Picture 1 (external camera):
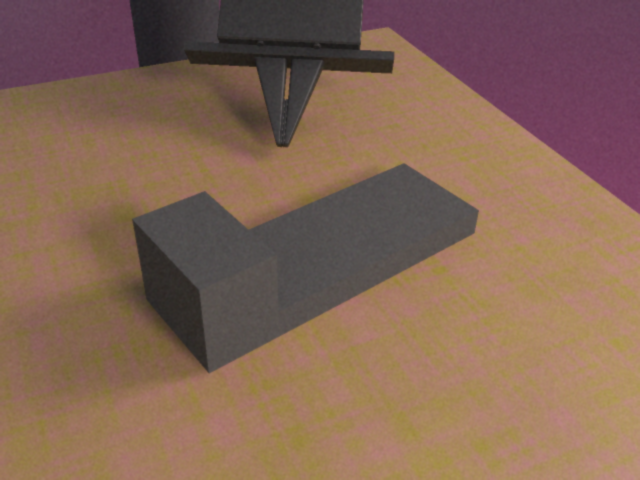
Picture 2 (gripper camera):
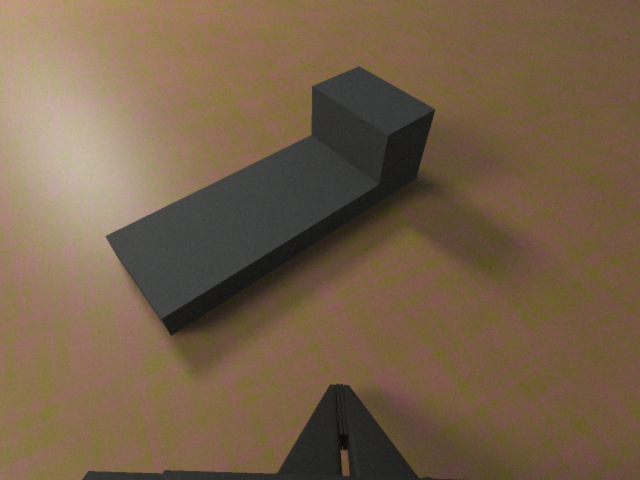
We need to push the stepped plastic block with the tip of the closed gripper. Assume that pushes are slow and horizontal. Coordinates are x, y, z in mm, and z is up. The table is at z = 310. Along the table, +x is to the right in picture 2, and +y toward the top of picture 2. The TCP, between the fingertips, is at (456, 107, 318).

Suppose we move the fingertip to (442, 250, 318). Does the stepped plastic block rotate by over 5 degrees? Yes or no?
No

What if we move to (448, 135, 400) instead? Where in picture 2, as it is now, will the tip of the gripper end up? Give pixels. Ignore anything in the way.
(325, 174)
